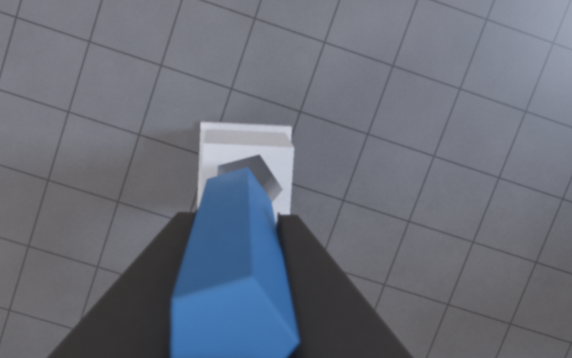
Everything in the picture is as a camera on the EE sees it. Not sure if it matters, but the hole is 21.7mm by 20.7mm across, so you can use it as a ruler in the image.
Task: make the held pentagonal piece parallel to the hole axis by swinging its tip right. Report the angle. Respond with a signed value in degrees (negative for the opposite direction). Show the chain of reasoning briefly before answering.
Tip at (235,200)
50 mm back along its center line: (232,253)
If it were straight, that would be at (238,263)
The difference has a component of 4.7 px left
At about 4.56 px/mm, that's 4.7 / 4.56 = 1.0 mm
Its tail end leans asin(1.0 / 50) = 1° that way, so its tip points right
Final answer: -1
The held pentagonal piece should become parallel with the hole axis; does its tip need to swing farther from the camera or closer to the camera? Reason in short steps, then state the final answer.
If it were straight, the held pentagonal piece would be seen about 16° from end-on
It's seen about 13° from end-on
Its tail end leans 16 - 13 = 3° closer to the camera, so its tip points farther from the camera
Final answer: closer
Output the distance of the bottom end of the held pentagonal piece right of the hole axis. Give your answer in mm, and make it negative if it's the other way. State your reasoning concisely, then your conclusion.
Tip at (235,200), hole at (246,187)
Gap along the axis ≈ 6.6 mm
Pushed straight in, it lands at (235,194)
Its miss has a component of 11.6 px left
Scale that way ≈ 3.23 px/mm
Offset = 11.6 / 3.23 = 3.6 mm
Final answer: -3.6
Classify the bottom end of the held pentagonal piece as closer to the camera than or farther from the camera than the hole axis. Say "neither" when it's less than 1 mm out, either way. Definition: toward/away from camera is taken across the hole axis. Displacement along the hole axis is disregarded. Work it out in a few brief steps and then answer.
Tip at (235,200), hole at (246,187)
Gap along the axis ≈ 6.6 mm
Pushed straight in, it lands at (235,194)
Its miss has a component of 5.5 px farther from the camera
Scale that way ≈ 3.14 px/mm
Offset = 5.5 / 3.14 = 1.8 mm
Final answer: farther
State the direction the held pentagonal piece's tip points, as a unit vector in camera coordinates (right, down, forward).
[-0.01, -0.11, 0.99]
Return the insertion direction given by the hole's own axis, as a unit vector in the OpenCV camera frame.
[-0.04, -0.15, 0.99]
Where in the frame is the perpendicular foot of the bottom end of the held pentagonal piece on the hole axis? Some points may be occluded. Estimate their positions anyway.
(247,193)
